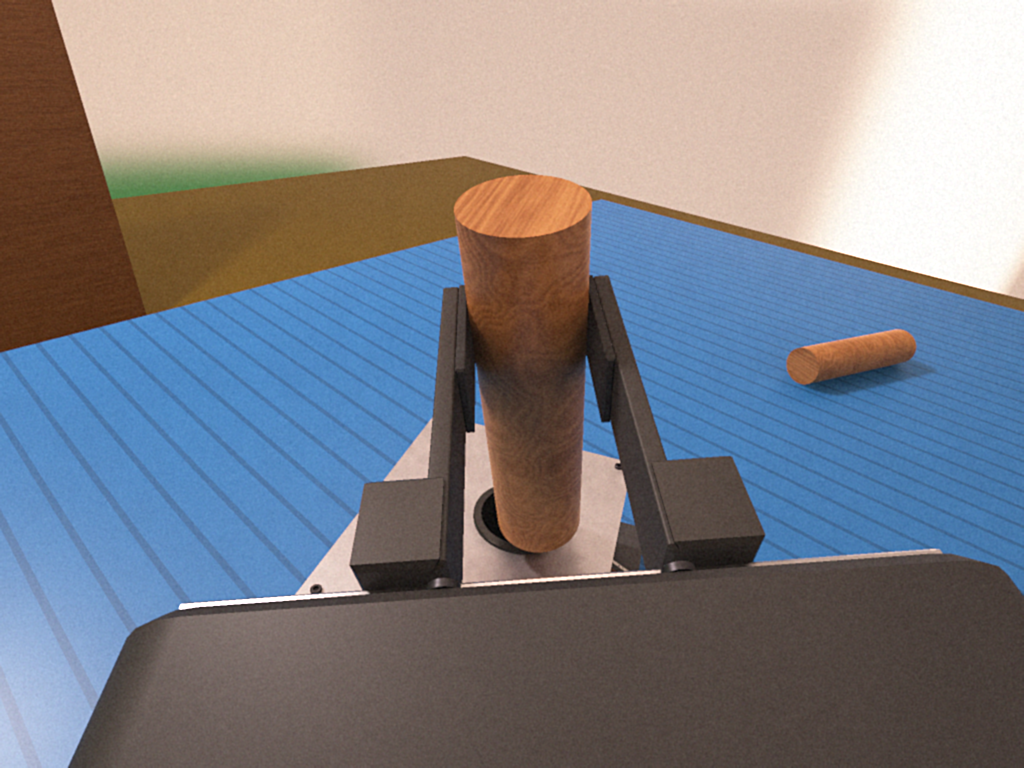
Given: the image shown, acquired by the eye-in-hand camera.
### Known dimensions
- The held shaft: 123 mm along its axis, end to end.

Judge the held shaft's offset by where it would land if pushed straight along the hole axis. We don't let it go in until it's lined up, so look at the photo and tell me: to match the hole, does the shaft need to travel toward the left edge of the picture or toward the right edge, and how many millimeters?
Toward the left edge, 7.0 mm
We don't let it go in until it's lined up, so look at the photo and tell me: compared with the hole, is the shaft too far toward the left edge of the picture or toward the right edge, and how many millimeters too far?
Toward the right edge, 7.0 mm
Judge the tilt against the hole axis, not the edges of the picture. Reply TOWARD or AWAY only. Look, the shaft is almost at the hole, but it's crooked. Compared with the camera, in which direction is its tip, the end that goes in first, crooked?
AWAY
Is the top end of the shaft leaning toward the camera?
Yes
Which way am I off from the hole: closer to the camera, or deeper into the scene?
Closer to the camera.
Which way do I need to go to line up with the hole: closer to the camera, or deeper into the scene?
Deeper into the scene.
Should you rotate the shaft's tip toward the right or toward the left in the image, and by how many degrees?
Toward the left, 6°
